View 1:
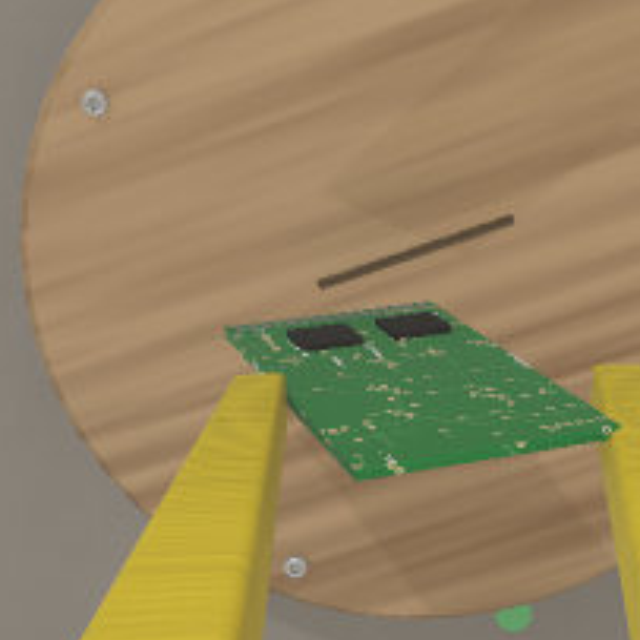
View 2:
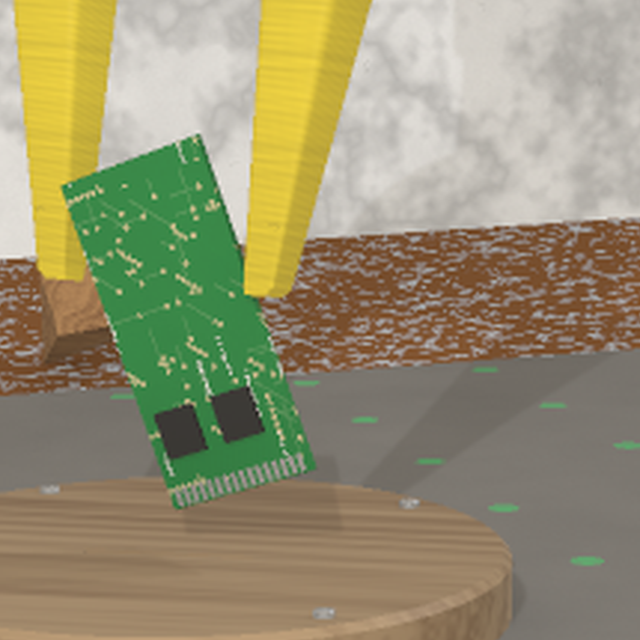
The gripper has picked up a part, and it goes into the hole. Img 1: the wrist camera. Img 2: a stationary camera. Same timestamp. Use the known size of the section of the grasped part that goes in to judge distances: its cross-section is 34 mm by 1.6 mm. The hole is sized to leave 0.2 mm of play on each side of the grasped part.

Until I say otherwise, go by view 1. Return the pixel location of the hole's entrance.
(415, 252)

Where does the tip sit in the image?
(329, 318)

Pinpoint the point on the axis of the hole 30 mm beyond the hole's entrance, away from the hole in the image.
(414, 307)

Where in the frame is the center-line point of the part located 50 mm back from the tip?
(438, 408)

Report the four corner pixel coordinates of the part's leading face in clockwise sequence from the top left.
(224, 326), (429, 300), (429, 310), (224, 336)

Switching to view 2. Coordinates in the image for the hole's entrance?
(168, 553)

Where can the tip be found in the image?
(245, 489)

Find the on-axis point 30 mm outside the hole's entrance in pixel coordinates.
(165, 406)

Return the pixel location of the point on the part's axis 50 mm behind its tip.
(160, 250)

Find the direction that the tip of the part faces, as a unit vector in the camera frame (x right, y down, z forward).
[0.34, 0.94, 0.10]

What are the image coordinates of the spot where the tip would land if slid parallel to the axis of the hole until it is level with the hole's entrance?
(245, 554)

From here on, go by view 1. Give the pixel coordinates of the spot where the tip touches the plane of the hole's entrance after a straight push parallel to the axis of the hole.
(334, 294)

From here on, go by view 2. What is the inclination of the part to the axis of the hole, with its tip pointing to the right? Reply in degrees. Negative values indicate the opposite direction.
+18.5

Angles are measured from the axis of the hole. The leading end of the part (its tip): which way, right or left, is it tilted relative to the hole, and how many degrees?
Right, 18.5°

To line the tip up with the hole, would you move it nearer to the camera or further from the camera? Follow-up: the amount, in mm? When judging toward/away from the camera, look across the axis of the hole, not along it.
further, 1.4 mm

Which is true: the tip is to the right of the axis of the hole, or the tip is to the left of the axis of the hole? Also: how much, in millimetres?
right, 15.3 mm

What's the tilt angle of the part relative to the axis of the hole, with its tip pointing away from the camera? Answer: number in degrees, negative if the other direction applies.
-8.2

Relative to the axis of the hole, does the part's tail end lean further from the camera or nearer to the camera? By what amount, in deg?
further, 8.2°

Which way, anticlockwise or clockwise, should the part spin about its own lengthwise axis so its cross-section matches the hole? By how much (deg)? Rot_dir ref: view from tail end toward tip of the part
anticlockwise, 17.9°

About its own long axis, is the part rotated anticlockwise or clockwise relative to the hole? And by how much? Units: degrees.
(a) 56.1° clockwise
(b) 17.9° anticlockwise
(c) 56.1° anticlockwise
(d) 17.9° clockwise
d
